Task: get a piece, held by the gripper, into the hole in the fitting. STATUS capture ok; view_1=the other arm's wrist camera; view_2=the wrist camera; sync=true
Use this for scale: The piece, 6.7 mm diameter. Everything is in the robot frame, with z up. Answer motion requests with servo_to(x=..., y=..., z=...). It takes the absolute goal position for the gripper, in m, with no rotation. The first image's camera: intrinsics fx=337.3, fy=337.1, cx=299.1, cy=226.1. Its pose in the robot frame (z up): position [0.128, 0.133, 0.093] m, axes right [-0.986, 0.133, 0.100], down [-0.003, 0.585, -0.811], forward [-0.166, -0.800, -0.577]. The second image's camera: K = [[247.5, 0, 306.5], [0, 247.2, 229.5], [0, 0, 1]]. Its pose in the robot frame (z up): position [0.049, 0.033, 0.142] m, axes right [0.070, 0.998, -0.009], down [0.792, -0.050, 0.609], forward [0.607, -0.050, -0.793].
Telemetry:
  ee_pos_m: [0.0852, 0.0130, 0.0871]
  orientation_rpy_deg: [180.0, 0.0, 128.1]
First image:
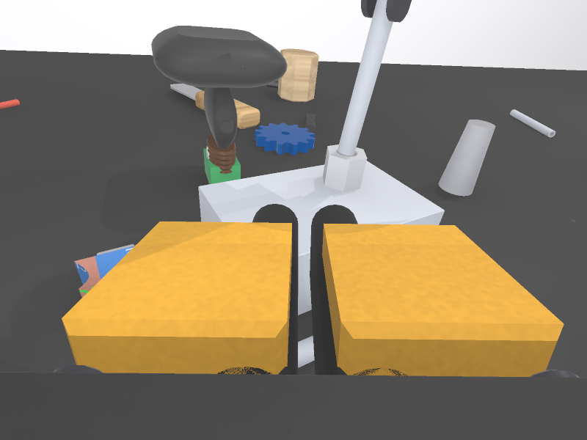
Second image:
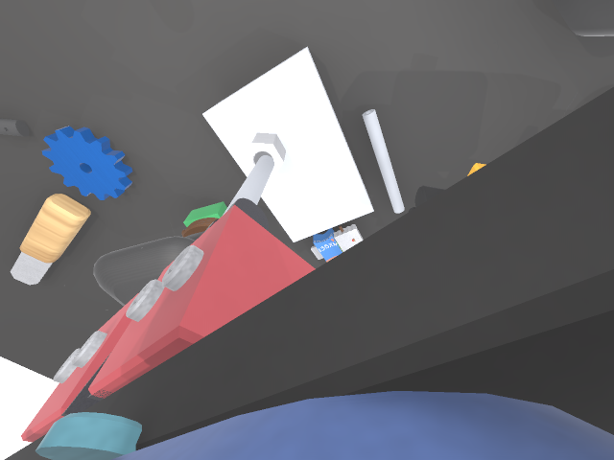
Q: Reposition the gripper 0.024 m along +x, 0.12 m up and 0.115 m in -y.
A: servo_to(x=0.1092, y=-0.1020, z=0.2071)
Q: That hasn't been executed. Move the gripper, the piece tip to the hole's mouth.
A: servo_to(x=0.0844, y=0.0118, z=0.0866)
